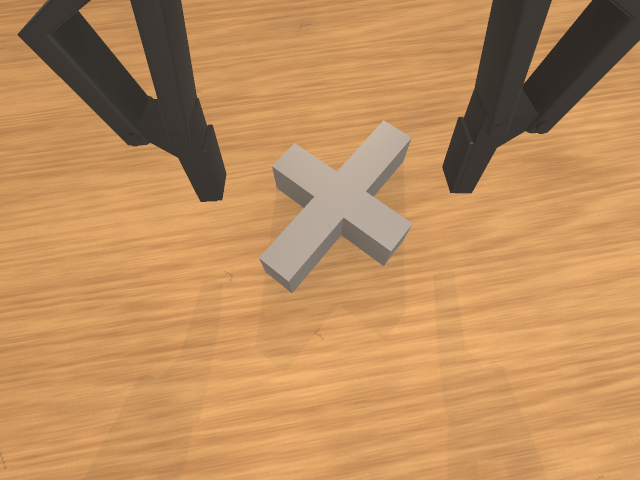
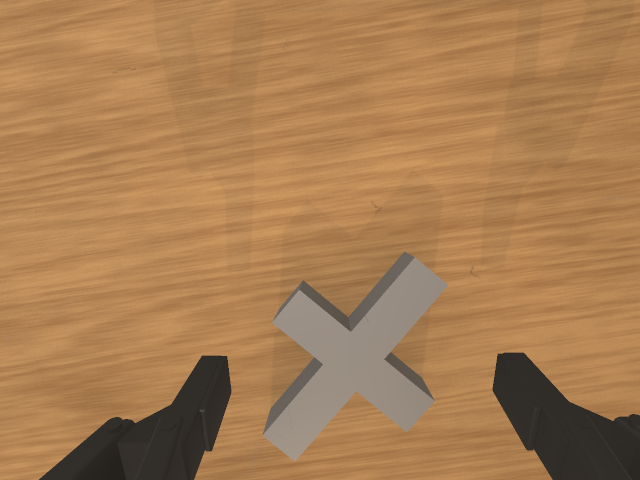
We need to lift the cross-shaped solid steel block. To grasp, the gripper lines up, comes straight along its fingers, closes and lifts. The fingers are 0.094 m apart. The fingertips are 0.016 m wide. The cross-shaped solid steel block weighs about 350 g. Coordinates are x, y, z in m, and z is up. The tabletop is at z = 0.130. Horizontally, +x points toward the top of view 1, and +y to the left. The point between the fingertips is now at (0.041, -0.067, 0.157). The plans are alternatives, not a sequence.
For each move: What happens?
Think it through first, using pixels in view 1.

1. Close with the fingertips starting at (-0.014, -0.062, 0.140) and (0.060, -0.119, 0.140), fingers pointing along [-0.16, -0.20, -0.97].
Open fingertips: (323, 320) and (441, 166)
Their height above the table: 0.010 m
Way in: clear.
The fingers overlap it by 0.013 m from their tips.
Width at the pads: 0.015 m
Once gripped, the pads press on it head-on.
Weight: about 350 g
Center of mass: (339, 204)
The pads can hold that.
Answer: It's held firmly, and lifts cleanly.

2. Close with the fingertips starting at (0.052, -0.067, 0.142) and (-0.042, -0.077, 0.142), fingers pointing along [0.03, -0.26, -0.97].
Open fingertips: (333, 179) and (362, 392)
Their height above the table: 0.012 m
Way in: a finger hits the cross-shaped solid steel block at (310, 167).
Answer: A finger hits the cross-shaped solid steel block on the way in.

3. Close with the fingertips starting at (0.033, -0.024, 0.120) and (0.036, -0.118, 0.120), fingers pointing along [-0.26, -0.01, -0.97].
Open fingertips: (248, 233) and (433, 227)
Their height above the table: -0.010 m
Way in: a finger hits the table at (440, 200).
Answer: A finger hits the table on the way in.
